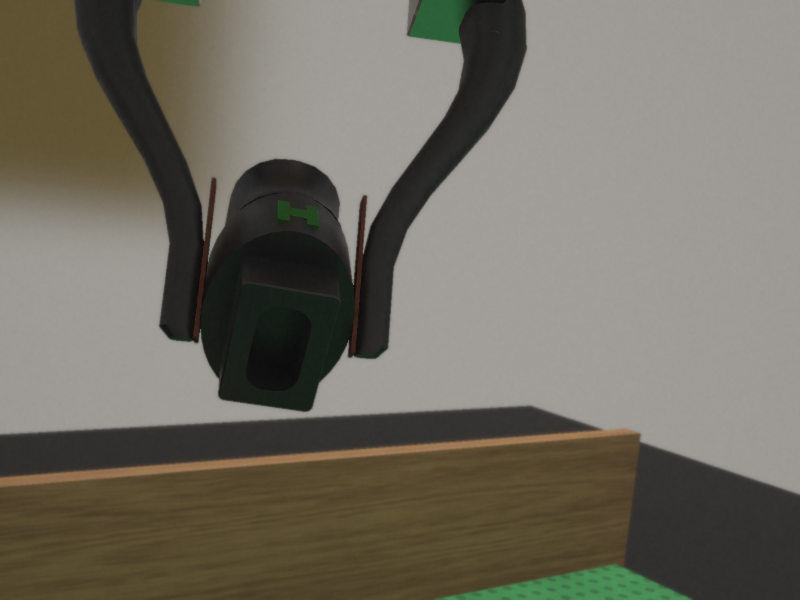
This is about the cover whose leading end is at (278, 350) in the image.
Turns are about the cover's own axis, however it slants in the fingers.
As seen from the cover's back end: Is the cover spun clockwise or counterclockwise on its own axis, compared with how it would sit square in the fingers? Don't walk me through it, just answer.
Counterclockwise
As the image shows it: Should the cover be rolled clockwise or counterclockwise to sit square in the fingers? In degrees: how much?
Counterclockwise, 5 degrees
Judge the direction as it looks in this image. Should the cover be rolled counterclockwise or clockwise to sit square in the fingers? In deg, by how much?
Counterclockwise, 5 degrees
